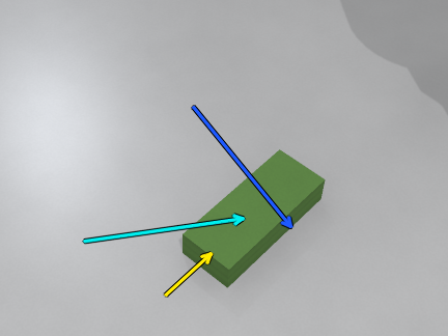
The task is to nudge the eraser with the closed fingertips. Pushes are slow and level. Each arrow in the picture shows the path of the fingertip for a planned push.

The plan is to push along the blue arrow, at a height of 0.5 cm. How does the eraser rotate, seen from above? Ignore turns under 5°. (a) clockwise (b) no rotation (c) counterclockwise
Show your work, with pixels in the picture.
The push goes from (193, 107) to (290, 226).
In the picture, it goes mostly down.
The center of mass is at (254, 215).
The push's line passes right of the center of mass.
Pushing down, right of the center of mass, turns it clockwise.
Answer: a
